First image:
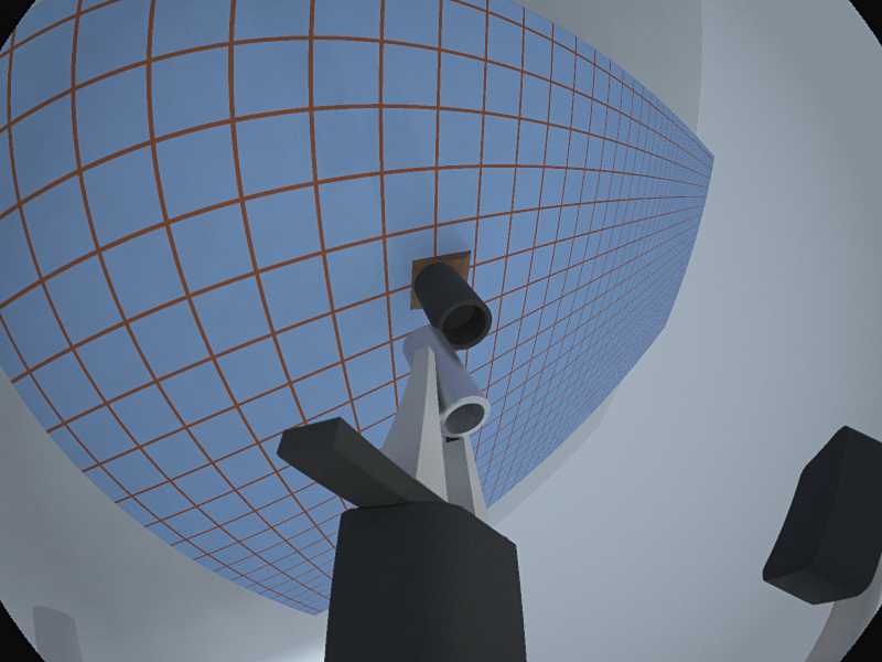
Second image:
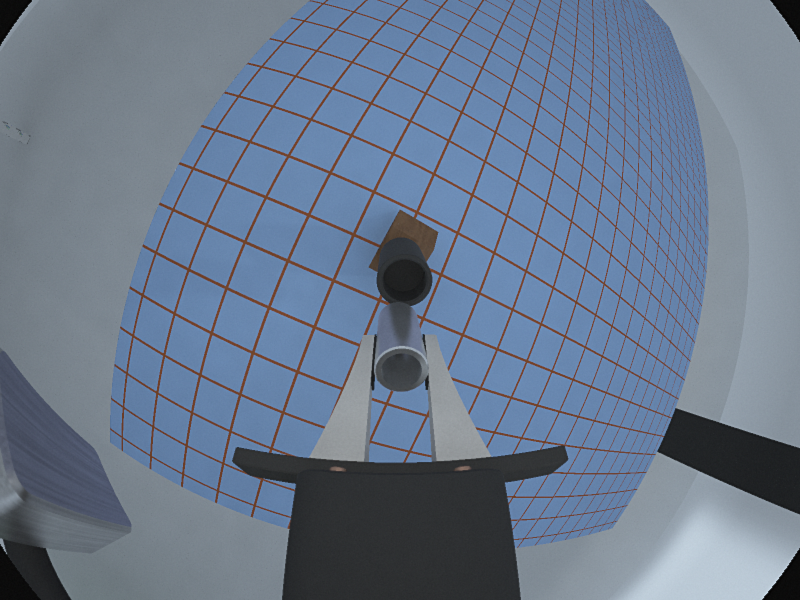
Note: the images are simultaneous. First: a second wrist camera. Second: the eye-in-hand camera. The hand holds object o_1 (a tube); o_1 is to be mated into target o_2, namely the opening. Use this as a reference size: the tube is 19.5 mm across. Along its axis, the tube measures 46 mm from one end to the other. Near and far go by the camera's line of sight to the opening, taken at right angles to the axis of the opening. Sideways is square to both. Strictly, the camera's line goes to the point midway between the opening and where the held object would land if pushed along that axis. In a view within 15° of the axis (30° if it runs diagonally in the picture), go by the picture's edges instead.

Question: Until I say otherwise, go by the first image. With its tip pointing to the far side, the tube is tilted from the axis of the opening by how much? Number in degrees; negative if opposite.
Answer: 0.2

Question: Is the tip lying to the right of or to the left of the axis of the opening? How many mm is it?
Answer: 20 mm left

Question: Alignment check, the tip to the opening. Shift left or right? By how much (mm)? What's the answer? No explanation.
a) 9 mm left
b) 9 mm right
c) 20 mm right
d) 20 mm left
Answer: c

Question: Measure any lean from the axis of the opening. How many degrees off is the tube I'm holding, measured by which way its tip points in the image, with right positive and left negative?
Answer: -3.1°

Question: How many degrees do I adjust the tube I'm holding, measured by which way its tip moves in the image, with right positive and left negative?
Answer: 3.1°
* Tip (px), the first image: [424, 345]
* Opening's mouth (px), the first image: [465, 326]
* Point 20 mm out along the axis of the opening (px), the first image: [482, 352]
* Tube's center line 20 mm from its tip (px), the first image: [439, 373]
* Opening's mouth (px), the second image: [404, 281]
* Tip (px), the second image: [398, 320]
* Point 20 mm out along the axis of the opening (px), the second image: [407, 296]
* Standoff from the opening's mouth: 1 mm
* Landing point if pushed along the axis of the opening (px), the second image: [397, 319]
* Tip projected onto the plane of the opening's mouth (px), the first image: [423, 344]
